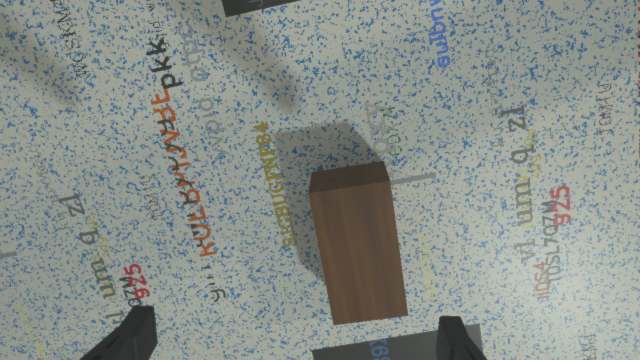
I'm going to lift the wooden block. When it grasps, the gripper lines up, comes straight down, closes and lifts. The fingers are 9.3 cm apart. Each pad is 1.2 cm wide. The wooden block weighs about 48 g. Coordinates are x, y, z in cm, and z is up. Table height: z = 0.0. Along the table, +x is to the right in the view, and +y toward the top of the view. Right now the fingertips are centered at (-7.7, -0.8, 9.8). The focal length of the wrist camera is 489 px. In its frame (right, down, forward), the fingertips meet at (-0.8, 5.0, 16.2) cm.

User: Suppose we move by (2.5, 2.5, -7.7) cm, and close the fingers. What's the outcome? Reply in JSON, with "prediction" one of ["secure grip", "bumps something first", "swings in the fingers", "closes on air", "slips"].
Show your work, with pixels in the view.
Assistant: Open fingertips: (261, 181) and (462, 186)
Their height above the table: 2.0 cm
Way in: clear.
The fingers overlap it by 1.1 cm from their tips.
Width at the pads: 3.7 cm
Once gripped, the pads press on it head-on.
Weight: about 48 g
Center of mass: (358, 242), 3.2 cm horizontally from the middle of where it's gripped
The pads can hold that.
Answer: {"prediction": "secure grip"}

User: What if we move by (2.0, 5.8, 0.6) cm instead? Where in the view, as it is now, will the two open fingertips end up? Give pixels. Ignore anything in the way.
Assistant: (199, 165) and (530, 174)

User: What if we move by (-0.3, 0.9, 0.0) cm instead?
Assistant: (143, 302) and (428, 312)
